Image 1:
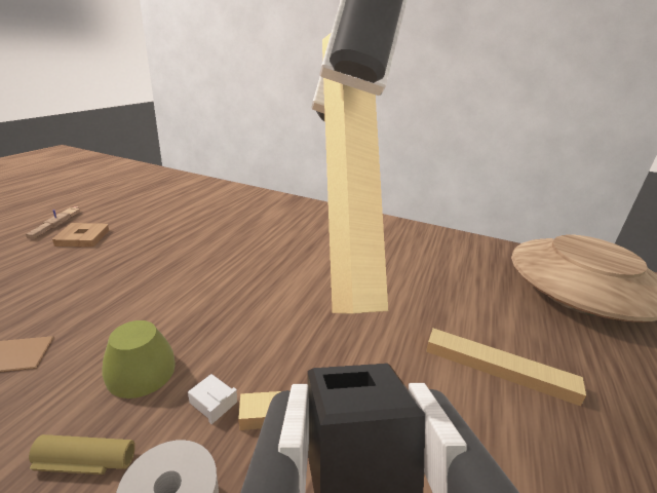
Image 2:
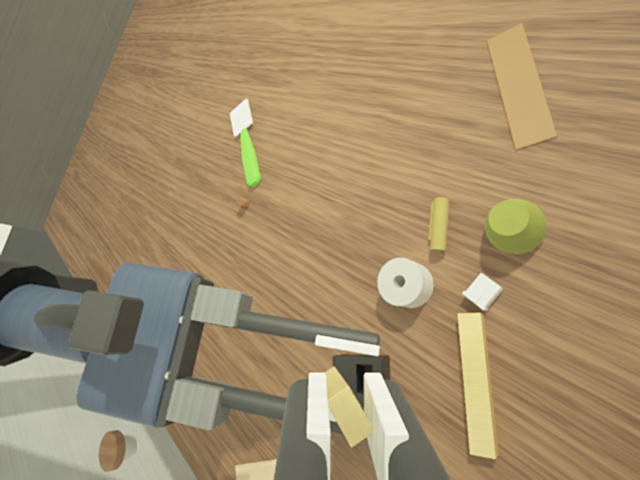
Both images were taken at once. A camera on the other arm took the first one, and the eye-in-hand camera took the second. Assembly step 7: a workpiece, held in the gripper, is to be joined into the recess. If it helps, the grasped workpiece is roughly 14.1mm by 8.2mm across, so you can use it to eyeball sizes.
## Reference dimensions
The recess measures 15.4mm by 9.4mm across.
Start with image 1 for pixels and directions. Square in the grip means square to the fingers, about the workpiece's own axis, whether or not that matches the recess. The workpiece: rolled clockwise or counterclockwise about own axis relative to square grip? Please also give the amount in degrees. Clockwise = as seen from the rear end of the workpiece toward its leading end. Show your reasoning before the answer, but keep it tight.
Across its leading end, its midline runs from (350, 312) to (371, 312)
Square in the fingers, that would run from (357, 311) to (364, 312)
So it's rolled about 32° counterclockwise
=> counterclockwise, 32°

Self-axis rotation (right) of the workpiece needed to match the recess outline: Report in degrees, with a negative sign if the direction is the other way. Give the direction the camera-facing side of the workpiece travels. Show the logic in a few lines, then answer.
Across its leading end, its midline runs from (350, 312) to (371, 312)
Matched to the recess, that would run from (357, 311) to (364, 312)
So it's rolled about 32° right
=> -32

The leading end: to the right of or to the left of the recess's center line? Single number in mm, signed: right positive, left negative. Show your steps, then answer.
Leading end at (360, 312), recess at (348, 379)
Gap along the axis ≈ 26.0 mm
Pushed straight in, it lands at (358, 398)
Its miss has a component of 10.4 px right
Scale that way ≈ 3.3 px/mm
Offset = 10.4 / 3.3 = 3.2 mm
=> 3.2

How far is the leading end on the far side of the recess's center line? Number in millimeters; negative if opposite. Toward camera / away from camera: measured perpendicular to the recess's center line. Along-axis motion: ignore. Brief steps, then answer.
Leading end at (360, 312), recess at (348, 379)
Gap along the axis ≈ 26.0 mm
Pushed straight in, it lands at (358, 398)
Its miss has a component of 18.3 px to the near side
Scale that way ≈ 1.72 px/mm
Offset = 18.3 / 1.72 = 10.6 mm
=> -10.6

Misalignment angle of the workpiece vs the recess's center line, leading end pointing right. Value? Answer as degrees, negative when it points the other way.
4

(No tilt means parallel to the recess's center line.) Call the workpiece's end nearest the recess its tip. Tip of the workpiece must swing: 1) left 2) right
1

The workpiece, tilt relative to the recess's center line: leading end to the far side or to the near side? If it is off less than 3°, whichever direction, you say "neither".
near side
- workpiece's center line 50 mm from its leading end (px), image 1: (352, 143)
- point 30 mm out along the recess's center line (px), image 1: (350, 288)
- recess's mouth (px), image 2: (364, 378)
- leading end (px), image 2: (334, 383)
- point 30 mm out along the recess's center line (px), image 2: (354, 384)
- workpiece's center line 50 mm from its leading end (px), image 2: (341, 398)
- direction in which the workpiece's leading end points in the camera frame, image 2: [0.00, 0.28, 0.96]
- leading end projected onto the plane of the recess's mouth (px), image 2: (345, 378)
